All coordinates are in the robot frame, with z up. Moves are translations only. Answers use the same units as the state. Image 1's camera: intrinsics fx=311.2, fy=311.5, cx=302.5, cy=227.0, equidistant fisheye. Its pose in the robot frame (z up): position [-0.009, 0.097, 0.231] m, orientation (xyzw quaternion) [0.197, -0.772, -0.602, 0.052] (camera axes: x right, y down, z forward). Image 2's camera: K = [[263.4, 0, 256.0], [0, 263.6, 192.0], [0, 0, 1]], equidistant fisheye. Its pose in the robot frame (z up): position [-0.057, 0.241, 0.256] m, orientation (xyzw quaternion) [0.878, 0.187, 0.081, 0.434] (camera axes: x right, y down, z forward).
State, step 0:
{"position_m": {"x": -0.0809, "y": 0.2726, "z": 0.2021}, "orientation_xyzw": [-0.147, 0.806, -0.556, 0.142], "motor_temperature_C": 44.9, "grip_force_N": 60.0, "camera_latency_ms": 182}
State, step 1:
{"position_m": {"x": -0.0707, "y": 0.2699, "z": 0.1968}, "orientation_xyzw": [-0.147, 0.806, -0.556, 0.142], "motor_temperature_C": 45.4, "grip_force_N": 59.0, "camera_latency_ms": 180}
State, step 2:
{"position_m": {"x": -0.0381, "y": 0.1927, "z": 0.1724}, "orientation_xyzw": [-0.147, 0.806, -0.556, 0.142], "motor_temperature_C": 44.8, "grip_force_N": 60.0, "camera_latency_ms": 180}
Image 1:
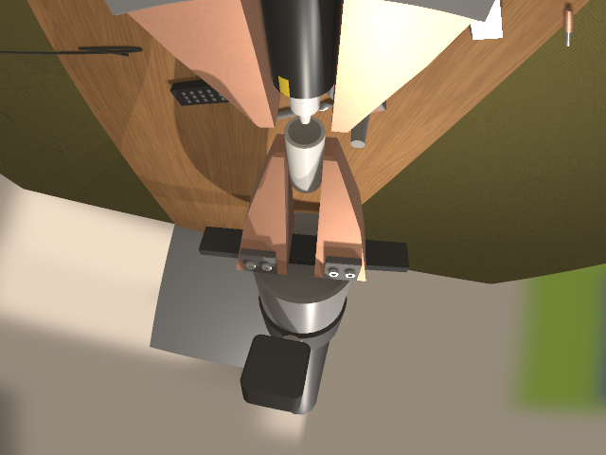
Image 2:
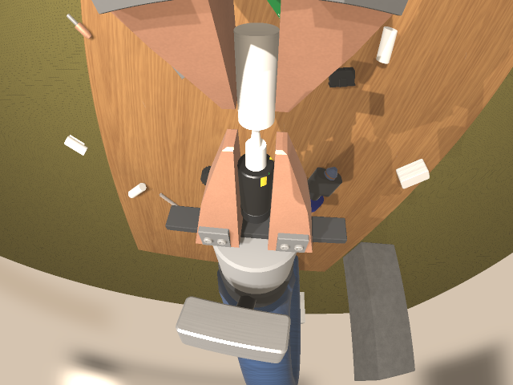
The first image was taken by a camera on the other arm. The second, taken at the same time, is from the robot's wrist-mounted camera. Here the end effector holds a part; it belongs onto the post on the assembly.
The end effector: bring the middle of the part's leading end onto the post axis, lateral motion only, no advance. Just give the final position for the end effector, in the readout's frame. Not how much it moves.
{"x": -0.0383, "y": 0.1926, "z": 0.1722}

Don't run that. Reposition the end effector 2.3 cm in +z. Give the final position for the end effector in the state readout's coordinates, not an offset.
{"x": -0.0381, "y": 0.1927, "z": 0.1954}

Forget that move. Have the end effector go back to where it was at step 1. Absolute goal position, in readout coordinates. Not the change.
{"x": -0.0707, "y": 0.2699, "z": 0.1968}
